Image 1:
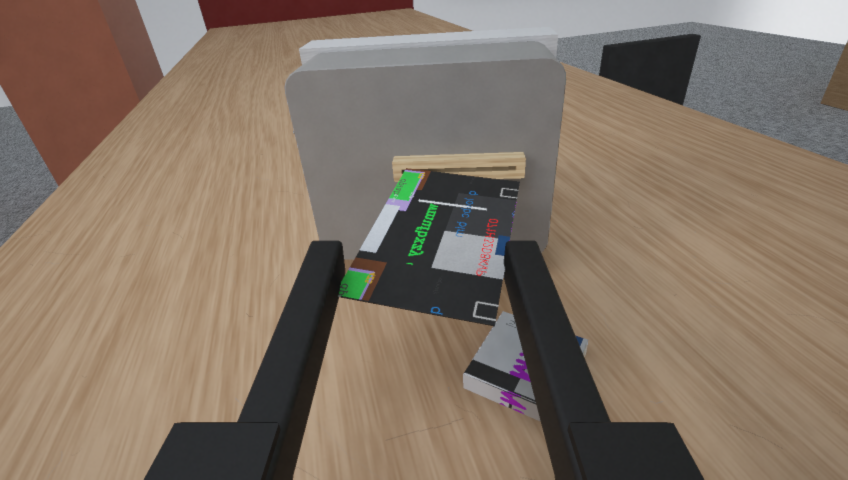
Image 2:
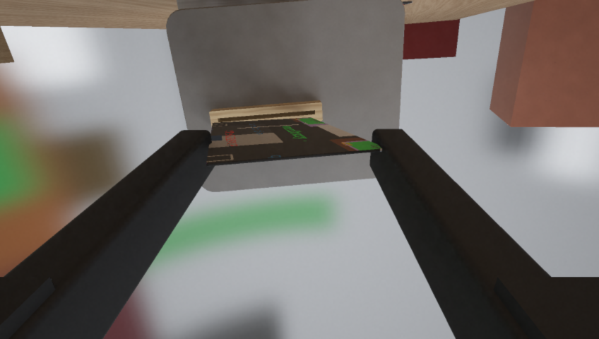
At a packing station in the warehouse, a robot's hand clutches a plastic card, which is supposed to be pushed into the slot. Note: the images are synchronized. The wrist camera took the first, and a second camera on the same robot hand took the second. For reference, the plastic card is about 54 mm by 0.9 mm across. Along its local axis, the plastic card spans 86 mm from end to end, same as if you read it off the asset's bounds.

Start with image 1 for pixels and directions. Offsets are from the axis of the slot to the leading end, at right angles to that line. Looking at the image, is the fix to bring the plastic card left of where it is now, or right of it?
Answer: The fix is to bring it left.

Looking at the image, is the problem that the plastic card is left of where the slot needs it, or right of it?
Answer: It's right of it.

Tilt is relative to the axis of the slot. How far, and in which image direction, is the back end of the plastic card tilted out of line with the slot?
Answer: 11.3° to the left

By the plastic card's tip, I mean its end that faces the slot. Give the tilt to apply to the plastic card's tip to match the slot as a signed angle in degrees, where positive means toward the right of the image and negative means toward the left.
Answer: -11.3°

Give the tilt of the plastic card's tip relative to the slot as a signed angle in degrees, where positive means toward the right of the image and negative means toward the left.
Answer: +11.3°

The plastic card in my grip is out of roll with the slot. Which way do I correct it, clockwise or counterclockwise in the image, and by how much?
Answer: Counterclockwise, by 3.5°.

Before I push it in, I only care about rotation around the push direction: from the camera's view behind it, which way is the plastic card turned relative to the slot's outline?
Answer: Clockwise

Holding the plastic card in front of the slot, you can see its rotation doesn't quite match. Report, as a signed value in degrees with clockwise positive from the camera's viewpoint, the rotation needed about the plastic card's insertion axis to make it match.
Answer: -3.5 degrees

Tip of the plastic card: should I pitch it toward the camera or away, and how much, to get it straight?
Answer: Away, 5.3°

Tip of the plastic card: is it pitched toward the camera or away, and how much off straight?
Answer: Toward, 5.3°
